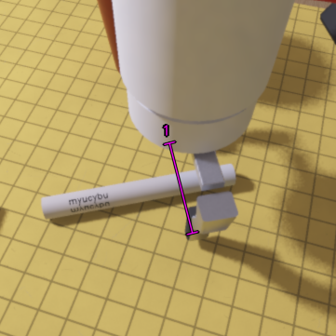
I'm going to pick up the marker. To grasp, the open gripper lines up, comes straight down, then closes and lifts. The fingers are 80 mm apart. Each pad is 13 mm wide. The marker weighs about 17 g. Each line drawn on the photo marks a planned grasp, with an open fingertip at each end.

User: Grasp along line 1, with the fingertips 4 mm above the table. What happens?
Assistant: It's held firmly, and lifts cleanly.
